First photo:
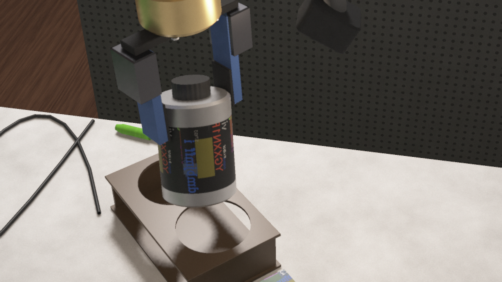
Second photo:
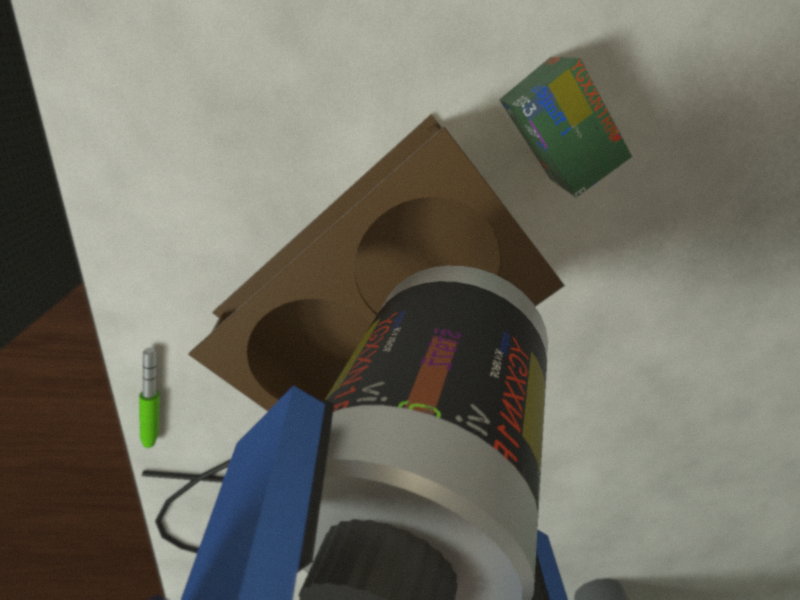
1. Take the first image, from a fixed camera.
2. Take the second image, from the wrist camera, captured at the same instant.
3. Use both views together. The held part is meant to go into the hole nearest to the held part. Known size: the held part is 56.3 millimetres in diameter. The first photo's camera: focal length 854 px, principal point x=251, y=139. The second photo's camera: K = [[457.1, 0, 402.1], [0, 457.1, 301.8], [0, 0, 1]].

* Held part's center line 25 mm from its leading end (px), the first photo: x=197, y=163
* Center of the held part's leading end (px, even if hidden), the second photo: x=461, y=336
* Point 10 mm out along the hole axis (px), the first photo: x=212, y=216
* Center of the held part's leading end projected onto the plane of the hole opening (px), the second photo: x=443, y=284
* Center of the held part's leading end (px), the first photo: x=199, y=193
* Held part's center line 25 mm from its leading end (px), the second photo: x=445, y=386
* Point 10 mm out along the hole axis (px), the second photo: x=431, y=280
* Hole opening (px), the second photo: x=428, y=269
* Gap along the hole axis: 39.6 mm

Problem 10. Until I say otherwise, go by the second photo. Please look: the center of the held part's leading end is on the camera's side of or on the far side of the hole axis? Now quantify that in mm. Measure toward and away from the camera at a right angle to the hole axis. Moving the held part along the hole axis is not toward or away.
8.4 mm to the far side

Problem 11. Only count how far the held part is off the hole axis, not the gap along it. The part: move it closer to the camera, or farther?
Closer
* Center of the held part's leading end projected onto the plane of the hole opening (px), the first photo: x=203, y=230
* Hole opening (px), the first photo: x=212, y=225

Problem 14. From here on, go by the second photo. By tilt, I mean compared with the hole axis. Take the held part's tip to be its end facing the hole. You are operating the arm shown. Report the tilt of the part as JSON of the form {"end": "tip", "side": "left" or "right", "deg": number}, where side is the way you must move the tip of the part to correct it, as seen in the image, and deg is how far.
{"end": "tip", "side": "left", "deg": 21.2}

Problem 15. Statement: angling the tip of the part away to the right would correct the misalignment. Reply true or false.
false
